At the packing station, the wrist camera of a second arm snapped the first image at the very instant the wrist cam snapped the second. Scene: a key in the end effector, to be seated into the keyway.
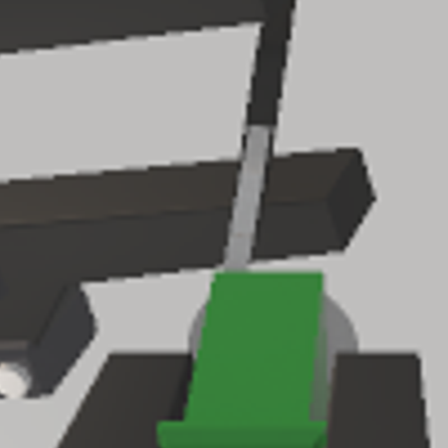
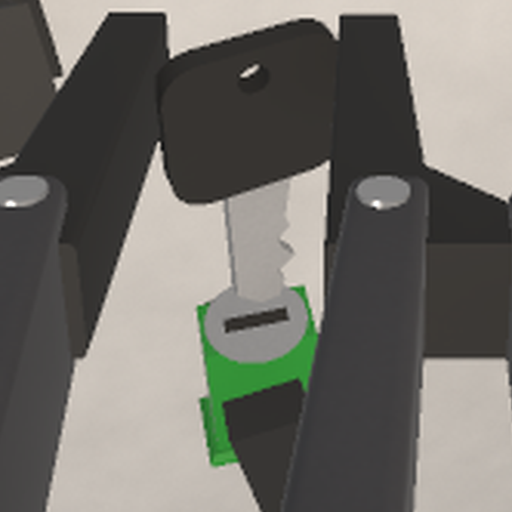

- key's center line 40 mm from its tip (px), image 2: (249, 76)
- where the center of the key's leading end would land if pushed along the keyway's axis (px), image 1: (223, 337)
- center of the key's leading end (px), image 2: (267, 293)
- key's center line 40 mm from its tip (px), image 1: (267, 91)
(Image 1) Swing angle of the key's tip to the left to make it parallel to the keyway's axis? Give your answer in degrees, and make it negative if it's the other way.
0.0
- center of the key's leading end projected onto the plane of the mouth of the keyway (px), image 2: (271, 341)
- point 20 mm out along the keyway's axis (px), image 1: (288, 240)
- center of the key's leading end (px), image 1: (234, 275)
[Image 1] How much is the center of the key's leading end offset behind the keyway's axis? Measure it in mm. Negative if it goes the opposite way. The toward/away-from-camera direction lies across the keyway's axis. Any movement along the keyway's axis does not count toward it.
-0.6
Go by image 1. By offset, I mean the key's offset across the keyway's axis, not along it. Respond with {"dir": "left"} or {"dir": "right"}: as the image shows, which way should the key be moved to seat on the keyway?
{"dir": "right"}
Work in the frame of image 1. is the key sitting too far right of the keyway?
no
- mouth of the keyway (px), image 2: (256, 320)
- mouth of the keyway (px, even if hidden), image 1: (273, 351)
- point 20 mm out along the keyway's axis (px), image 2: (247, 228)
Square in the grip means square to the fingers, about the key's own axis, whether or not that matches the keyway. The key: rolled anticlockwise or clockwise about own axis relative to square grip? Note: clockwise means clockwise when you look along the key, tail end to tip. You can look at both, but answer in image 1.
anticlockwise
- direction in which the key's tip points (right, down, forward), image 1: [0.00, 0.58, -0.82]
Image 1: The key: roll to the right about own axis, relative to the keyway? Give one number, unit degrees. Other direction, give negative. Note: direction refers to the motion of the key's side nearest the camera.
10.9
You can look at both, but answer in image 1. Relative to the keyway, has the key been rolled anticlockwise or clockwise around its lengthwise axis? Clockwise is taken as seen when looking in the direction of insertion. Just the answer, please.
anticlockwise
